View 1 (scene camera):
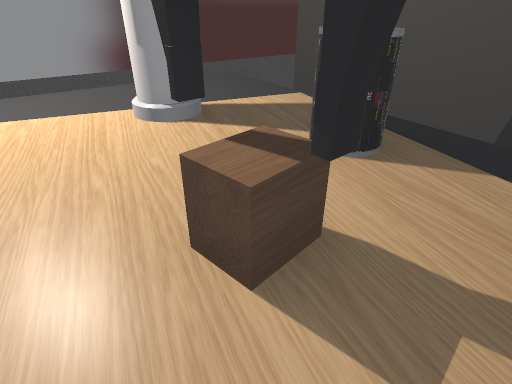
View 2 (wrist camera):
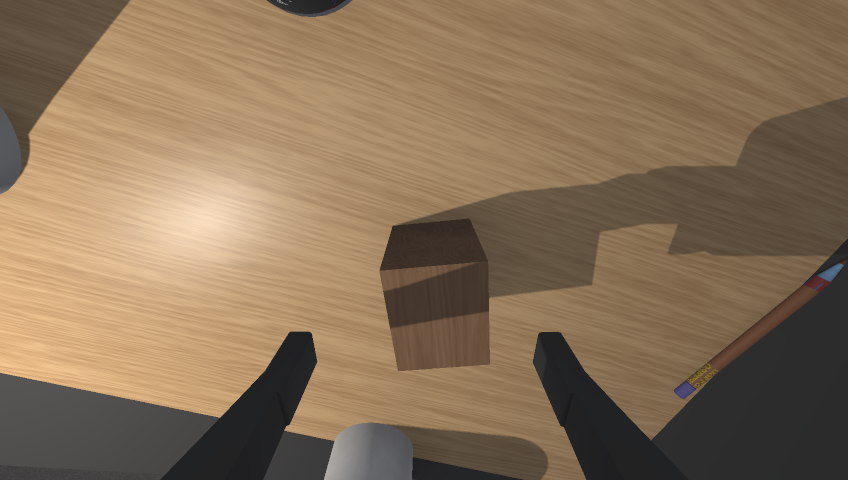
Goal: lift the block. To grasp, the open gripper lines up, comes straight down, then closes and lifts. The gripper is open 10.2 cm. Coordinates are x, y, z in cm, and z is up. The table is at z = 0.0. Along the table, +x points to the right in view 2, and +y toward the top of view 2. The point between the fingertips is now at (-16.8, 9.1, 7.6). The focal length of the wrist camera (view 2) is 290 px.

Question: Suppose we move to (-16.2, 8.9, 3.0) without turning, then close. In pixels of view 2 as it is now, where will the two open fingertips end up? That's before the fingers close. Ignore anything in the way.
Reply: (352, 293) and (518, 294)

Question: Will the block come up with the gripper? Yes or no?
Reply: Yes

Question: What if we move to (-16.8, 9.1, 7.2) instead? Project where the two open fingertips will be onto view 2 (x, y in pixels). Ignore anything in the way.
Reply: (318, 339) and (531, 340)

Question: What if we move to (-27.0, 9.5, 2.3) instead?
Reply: (181, 279) and (343, 280)
